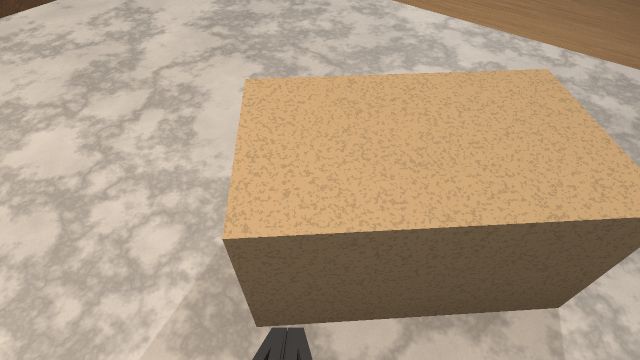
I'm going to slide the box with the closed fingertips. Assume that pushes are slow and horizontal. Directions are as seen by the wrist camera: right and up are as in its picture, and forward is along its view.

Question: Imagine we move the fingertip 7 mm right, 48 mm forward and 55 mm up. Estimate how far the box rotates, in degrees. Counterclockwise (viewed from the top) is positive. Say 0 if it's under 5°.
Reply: -19

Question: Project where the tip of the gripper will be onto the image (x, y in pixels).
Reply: (312, 172)

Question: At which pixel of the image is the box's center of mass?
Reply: (404, 195)

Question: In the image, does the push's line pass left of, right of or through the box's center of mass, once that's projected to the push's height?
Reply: Left of it
